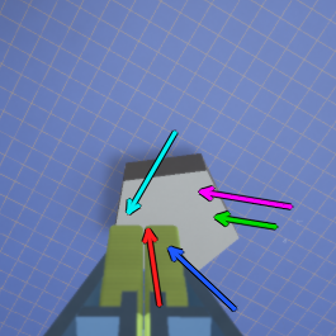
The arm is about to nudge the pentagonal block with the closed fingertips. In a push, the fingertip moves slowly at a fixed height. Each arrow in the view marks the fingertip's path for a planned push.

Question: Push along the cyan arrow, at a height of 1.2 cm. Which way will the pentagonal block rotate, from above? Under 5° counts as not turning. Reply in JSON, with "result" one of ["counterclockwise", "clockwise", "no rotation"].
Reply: {"result": "counterclockwise"}

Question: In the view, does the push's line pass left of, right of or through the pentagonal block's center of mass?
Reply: Left of it

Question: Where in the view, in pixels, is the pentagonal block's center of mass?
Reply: (170, 215)

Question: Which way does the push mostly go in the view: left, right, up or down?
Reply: down

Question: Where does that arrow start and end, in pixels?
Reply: From (174, 132) to (129, 211)
